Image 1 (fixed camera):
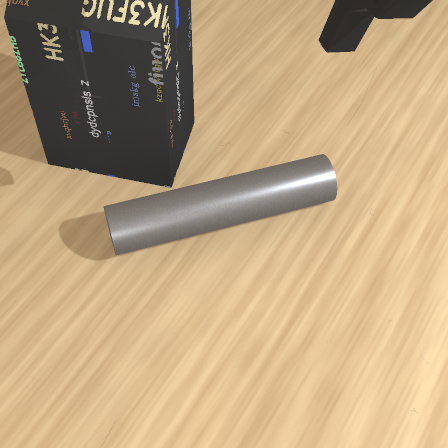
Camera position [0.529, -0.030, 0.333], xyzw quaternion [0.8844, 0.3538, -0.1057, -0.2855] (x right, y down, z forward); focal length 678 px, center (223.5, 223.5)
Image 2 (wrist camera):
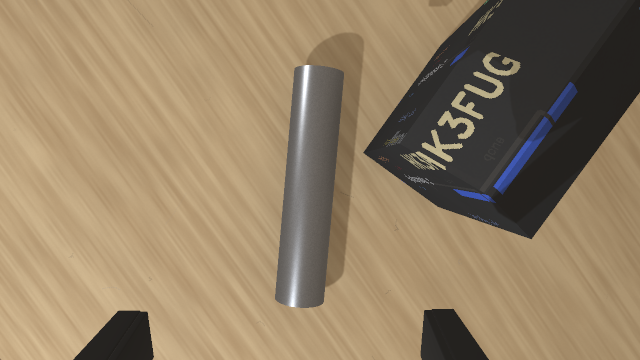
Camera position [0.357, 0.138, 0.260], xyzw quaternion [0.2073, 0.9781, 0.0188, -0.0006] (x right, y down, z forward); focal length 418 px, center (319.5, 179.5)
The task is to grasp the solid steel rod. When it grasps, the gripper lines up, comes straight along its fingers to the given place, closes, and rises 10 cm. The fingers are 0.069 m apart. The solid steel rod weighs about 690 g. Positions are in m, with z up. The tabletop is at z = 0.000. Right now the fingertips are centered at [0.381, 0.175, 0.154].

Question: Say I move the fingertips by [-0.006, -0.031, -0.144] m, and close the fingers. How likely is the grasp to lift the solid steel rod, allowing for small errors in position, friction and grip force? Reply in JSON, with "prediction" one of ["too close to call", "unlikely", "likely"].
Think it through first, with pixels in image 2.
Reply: Open fingertips: [234, 185] and [349, 185]
Their height above the table: 0.010 m
Way in: clear.
The fingers overlap it by 0.021 m from their tips.
Width at the pads: 0.029 m
Once gripped, the pads press on it head-on.
Weight: about 690 g
Center of mass: [309, 186]
The pads can hold that.
Answer: {"prediction": "likely"}

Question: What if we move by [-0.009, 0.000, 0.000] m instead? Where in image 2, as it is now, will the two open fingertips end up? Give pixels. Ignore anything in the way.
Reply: [185, 319] and [455, 317]
